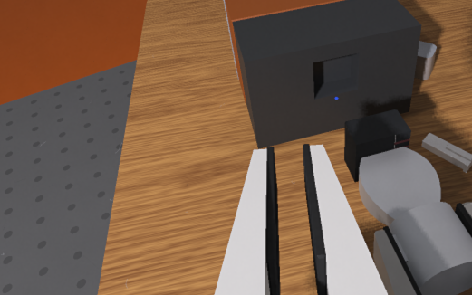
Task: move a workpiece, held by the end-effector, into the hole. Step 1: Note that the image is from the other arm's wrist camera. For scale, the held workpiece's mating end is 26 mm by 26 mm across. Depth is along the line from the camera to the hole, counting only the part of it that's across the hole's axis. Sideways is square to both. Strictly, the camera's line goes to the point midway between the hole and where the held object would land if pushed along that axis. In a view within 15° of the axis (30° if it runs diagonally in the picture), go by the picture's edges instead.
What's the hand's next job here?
It's lined up and straight, so guide it straight in.

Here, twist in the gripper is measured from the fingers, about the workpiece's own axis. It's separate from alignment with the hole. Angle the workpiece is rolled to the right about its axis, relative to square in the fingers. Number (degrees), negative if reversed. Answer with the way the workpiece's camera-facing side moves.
2.0
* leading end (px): (368,133)
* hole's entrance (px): (336,76)
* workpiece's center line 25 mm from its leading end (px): (392,174)
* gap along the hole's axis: 46.0 mm
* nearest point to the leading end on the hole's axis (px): (368,134)
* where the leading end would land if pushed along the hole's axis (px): (336,76)
